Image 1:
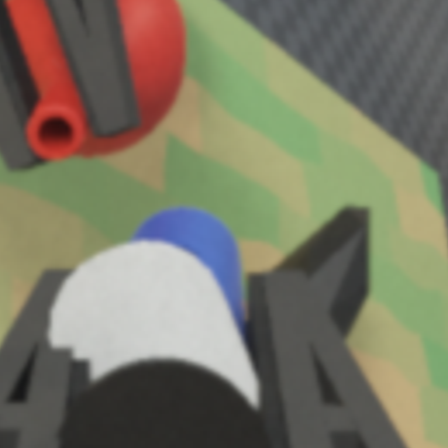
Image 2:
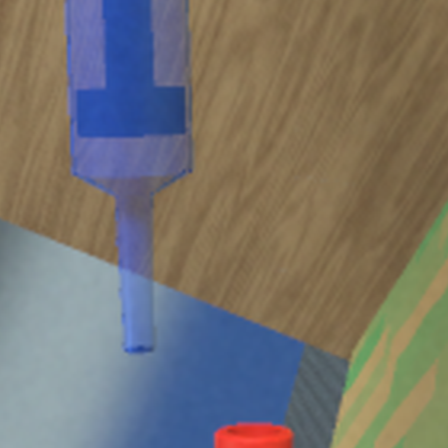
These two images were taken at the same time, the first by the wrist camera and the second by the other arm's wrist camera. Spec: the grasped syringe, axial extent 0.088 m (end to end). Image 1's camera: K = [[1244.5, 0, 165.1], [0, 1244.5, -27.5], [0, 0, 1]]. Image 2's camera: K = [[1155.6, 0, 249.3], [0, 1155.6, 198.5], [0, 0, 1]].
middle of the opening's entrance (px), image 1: (55, 133)
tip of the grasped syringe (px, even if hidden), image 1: (187, 223)
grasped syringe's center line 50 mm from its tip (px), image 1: (176, 326)
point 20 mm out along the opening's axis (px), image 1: (40, 170)
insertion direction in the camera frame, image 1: [0.02, -0.13, 0.99]
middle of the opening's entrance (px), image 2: (254, 430)
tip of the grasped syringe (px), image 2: (139, 349)
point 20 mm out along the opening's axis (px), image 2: (253, 256)
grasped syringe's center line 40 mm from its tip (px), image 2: (128, 42)
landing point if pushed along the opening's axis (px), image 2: (139, 401)
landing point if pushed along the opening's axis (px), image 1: (187, 209)
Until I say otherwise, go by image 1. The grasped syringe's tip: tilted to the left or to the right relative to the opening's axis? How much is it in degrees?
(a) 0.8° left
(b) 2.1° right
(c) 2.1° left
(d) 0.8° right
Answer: b
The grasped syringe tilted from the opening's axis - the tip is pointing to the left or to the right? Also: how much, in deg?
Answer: right, 2.1°
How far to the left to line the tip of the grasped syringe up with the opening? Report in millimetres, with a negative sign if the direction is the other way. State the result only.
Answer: 23
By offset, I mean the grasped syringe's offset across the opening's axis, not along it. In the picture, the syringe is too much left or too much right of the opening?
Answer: Too much right
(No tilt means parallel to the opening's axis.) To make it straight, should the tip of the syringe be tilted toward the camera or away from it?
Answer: The tip should be tilted 5.4° toward the camera.
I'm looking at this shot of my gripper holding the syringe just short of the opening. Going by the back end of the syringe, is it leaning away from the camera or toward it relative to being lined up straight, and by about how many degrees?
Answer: Toward the camera, 5.4°
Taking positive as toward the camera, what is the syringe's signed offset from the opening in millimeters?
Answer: -8 mm
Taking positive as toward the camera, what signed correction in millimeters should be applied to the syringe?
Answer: +8 mm
